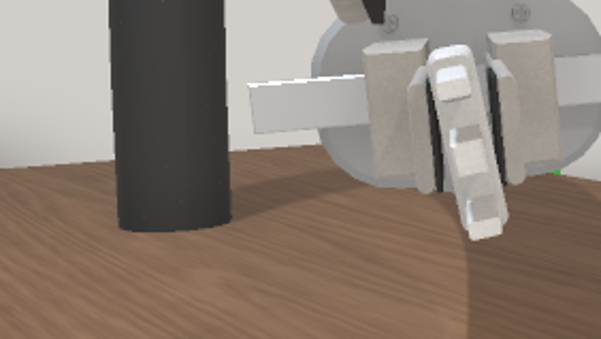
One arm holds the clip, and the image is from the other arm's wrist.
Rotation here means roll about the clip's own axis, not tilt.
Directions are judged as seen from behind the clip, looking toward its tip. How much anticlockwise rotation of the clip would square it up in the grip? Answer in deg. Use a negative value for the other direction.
6.8

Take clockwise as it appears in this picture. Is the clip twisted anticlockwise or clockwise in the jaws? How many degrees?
6.8° anticlockwise

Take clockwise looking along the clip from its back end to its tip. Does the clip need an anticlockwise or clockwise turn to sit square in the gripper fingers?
anticlockwise
